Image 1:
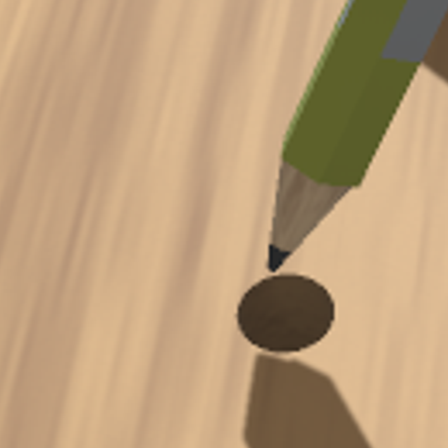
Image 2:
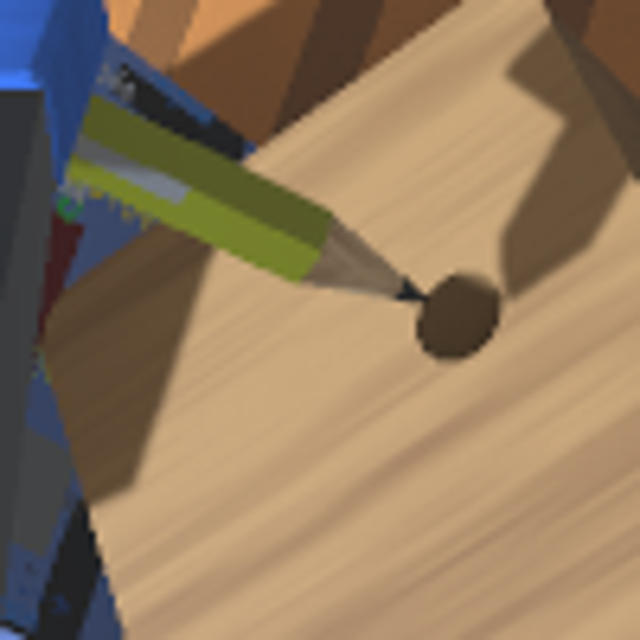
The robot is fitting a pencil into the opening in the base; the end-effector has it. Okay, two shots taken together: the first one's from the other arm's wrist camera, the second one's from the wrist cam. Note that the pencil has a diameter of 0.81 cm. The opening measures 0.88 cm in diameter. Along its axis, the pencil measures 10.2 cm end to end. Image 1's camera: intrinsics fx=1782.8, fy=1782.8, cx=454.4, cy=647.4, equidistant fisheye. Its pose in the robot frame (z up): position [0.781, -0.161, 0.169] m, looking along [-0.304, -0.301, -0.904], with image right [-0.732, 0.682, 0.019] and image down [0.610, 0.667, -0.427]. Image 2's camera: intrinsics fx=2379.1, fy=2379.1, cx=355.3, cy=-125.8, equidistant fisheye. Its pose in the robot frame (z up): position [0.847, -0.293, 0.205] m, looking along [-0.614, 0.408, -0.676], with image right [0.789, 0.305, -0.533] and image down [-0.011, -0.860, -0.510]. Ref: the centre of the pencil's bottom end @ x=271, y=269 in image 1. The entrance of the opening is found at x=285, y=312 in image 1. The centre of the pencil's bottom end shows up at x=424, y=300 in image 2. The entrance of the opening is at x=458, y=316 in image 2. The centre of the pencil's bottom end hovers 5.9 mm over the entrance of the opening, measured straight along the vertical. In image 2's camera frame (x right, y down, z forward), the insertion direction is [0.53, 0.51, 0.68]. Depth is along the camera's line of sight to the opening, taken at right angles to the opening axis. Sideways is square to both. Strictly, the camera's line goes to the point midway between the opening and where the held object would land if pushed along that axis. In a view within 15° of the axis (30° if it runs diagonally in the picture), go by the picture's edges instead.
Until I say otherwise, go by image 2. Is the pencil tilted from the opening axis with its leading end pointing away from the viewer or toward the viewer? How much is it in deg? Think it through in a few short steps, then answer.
If it were straight, the pencil would be seen about 40° from end-on
It's seen about 69° from end-on
Its rear end leans 69 - 40 = 29° away from the viewer, so its leading end points toward the viewer
=> 29° toward

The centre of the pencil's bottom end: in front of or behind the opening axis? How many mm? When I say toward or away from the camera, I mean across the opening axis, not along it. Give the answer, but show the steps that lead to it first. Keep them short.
Image 2: leading end at x=424, y=300, opening at x=458, y=316
Image 1: leading end at x=271, y=269, opening at x=285, y=312
Let g be the gap along the axis, d the offset away from image 2's camera, and s the offset downward in image 2
s ≈ 0.7 mm
In image 2 it looks 3.2 mm out along the axis: 0.63 g + 0.78 d = 3.2
In image 1 it looks -0.8 mm across the axis (right is positive): 0.98 d - 0.2 s = -0.8
Solving: g = 5.9 mm, d = -0.7 mm
=> 0.7 mm in front

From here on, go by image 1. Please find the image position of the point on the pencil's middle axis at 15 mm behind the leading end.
x=336, y=129

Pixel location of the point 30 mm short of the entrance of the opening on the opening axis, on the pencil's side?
x=262, y=83

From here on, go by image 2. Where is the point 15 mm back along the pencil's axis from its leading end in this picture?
x=275, y=229

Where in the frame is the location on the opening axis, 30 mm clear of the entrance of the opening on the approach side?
x=269, y=174

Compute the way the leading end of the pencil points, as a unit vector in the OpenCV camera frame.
[0.85, 0.46, 0.25]

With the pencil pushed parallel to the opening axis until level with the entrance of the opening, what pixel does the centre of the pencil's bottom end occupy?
x=459, y=326

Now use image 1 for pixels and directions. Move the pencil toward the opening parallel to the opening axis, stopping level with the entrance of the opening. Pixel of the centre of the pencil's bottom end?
x=275, y=309

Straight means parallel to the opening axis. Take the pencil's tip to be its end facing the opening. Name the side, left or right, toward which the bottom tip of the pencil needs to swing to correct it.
right

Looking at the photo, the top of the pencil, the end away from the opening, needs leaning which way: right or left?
left
